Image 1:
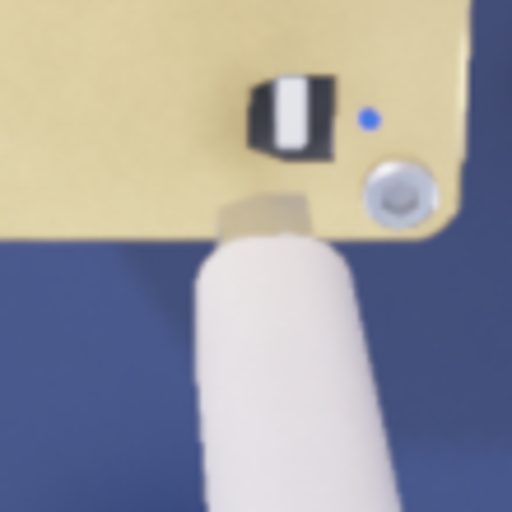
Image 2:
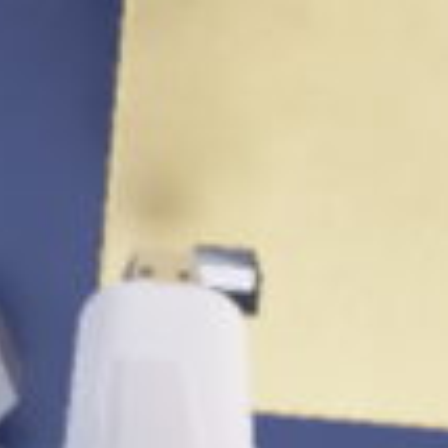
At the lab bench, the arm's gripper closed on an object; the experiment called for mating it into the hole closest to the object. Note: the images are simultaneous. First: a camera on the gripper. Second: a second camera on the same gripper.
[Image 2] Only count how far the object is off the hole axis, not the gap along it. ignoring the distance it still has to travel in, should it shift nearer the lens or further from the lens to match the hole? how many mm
further from the lens, 4 mm
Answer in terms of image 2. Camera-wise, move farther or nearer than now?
Farther
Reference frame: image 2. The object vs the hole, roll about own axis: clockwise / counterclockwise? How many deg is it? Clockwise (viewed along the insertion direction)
0°
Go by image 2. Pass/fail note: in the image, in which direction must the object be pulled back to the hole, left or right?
Right
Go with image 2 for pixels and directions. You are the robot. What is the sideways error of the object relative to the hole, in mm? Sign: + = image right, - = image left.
-6 mm
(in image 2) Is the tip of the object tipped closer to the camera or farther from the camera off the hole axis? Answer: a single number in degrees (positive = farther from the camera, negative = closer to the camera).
-2
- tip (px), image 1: [261, 235]
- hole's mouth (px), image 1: [291, 118]
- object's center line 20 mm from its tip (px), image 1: [281, 377]
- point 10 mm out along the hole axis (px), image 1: [298, 175]
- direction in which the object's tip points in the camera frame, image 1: [-0.04, -0.30, 0.95]
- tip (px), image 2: [162, 283]
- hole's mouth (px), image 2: [221, 280]
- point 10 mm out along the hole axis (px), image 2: [224, 321]
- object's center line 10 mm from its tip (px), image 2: [161, 330]
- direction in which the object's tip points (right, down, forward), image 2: [0.00, -0.37, 0.93]
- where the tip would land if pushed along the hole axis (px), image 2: [162, 249]
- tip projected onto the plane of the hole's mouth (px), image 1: [257, 183]
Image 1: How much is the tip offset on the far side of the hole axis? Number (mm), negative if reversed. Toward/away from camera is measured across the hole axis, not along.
6
